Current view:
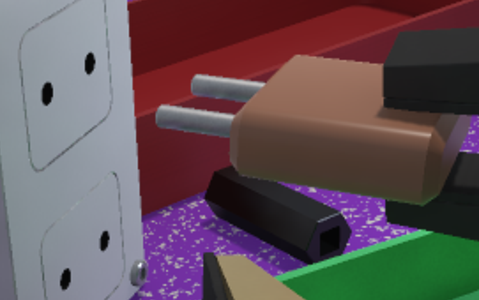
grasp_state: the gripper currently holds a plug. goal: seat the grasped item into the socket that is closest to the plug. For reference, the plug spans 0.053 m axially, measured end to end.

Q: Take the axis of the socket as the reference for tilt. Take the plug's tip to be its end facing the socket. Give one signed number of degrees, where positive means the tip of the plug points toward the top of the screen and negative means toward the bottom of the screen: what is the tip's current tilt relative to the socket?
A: 2
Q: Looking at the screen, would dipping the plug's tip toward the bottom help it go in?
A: Yes
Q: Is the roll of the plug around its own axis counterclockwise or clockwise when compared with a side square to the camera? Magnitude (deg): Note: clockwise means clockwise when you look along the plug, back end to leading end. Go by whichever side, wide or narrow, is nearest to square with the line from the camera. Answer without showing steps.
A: Counterclockwise, 22°
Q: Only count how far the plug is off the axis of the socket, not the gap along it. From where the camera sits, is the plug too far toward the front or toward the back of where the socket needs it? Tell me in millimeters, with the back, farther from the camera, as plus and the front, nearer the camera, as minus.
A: -2 mm
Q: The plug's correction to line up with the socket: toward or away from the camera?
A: Away
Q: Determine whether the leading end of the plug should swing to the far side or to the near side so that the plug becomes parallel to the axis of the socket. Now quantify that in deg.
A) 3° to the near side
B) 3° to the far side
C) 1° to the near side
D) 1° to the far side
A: B
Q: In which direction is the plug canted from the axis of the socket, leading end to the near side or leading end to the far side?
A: Near side
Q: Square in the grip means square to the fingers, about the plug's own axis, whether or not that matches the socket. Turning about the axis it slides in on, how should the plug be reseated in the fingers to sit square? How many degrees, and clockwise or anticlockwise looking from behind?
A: 10 degrees anticlockwise
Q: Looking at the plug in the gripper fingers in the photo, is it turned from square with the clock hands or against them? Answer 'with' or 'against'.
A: with
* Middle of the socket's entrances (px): [69, 78]
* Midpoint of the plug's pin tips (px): [176, 99]
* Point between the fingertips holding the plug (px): [392, 128]
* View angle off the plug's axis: 71°
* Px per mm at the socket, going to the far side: 2.2
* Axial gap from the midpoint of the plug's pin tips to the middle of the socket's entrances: 26 mm
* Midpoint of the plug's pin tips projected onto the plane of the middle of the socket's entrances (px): [63, 88]
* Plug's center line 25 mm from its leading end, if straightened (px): [300, 112]
